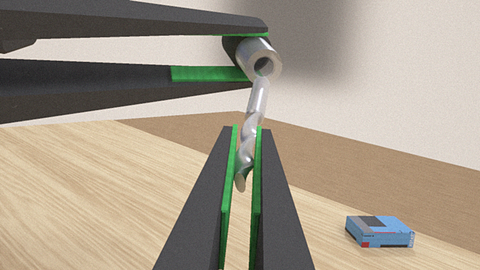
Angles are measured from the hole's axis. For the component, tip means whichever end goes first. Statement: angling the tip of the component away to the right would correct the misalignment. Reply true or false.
false
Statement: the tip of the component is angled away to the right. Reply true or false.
true
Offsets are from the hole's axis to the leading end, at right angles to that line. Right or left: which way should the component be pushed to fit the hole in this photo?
It should be pushed to the right.
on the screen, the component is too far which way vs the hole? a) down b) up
a
